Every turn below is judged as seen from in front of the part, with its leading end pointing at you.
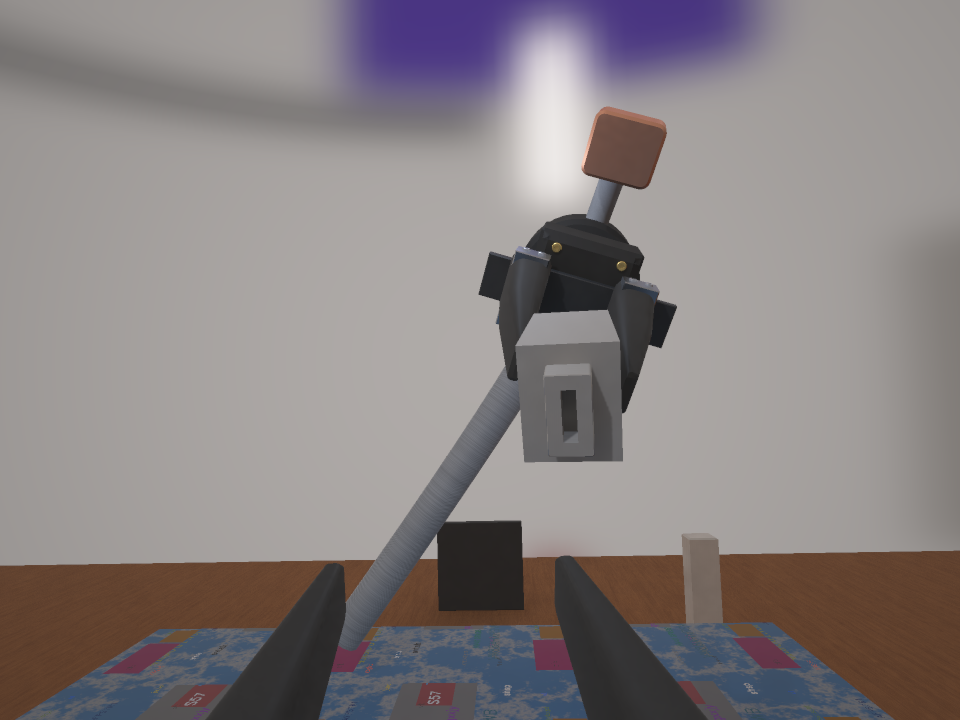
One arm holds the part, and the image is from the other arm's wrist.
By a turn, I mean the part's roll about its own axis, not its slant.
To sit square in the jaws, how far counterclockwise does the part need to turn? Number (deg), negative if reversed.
-20
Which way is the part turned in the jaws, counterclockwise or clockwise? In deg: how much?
20° counterclockwise
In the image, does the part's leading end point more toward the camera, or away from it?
Toward
